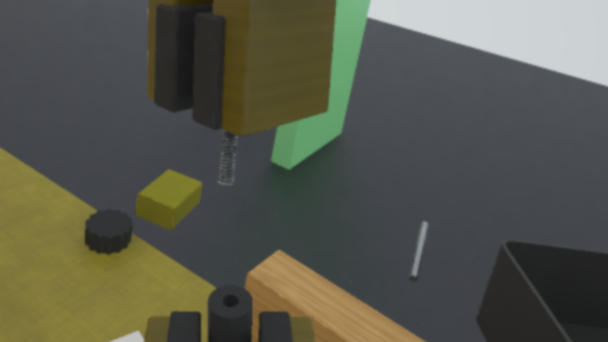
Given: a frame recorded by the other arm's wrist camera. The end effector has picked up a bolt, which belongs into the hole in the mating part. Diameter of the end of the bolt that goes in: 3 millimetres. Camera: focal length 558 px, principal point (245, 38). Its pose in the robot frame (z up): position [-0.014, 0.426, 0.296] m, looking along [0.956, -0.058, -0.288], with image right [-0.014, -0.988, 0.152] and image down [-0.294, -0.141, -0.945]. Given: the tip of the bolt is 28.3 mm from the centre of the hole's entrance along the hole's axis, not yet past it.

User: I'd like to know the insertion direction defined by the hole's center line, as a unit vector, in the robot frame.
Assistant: [-0.01, -0.13, -0.99]
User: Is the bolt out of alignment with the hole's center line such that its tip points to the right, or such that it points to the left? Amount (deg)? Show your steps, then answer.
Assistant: Tip at (225, 183)
10 mm back along its center line: (230, 132)
If it were straight, that would be at (226, 135)
The difference has a component of 4.0 px to the right
At about 5.31 px/mm, that's 4.0 / 5.31 = 0.8 mm
Its rear end leans asin(0.8 / 10) = 5° that way, so its tip points to the left
Answer: Left, 5°
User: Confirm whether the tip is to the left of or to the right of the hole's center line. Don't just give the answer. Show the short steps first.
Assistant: Tip at (225, 183), hole at (230, 300)
Gap along the axis ≈ 28.3 mm
Pushed straight in, it lands at (224, 305)
Its miss has a component of 5.7 px to the left
Scale that way ≈ 4.83 px/mm
Offset = 5.7 / 4.83 = 1.2 mm
Answer: Left
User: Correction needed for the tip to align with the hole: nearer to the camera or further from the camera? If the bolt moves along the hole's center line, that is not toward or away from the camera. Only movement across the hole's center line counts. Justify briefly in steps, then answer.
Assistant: Tip at (225, 183), hole at (230, 300)
Gap along the axis ≈ 28.3 mm
Pushed straight in, it lands at (224, 305)
Its miss has a component of 4.2 px nearer to the camera
Scale that way ≈ 3.55 px/mm
Offset = 4.2 / 3.55 = 1.2 mm
Answer: Further
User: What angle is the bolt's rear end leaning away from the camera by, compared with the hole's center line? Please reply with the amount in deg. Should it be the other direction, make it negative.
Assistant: 11
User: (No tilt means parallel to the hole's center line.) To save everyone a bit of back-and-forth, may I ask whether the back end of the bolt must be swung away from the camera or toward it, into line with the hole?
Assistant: Toward
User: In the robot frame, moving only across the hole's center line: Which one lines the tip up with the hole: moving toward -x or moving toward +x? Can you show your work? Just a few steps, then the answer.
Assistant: Move to the right ≈ 1.2 mm, along [0.01, -0.99, 0.13]
Move further from the camera ≈ 1.2 mm, along [1.00, 0.01, -0.01]
x: 1.2 × 0.01 + 1.2 × 1.0 = 1.2 mm
Answer: +x
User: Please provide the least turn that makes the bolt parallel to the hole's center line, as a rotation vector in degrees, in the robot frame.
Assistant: [-4, -11, 2]
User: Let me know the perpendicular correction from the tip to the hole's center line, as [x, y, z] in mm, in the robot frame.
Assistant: [1.2, -1.2, 0.1]
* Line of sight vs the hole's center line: 49°
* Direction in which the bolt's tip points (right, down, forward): [-0.09, 0.99, 0.09]
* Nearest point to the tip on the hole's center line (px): (232, 179)
